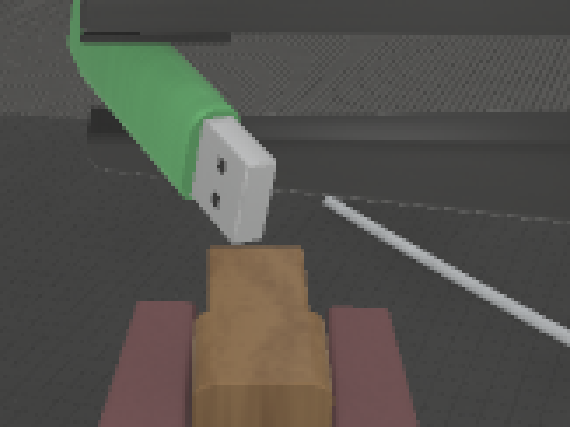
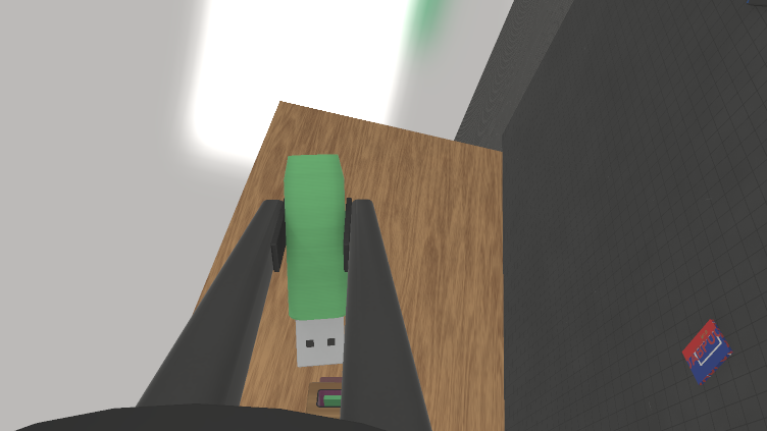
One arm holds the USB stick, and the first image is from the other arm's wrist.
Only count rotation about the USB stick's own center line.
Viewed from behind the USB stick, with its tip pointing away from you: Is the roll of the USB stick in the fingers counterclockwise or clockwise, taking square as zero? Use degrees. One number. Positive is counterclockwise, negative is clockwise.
8.5
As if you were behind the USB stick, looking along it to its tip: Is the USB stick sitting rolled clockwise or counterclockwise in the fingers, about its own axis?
counterclockwise
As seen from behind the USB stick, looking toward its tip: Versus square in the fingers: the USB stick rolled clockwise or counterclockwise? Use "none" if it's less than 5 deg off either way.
counterclockwise
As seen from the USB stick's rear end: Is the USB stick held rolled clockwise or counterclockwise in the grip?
counterclockwise
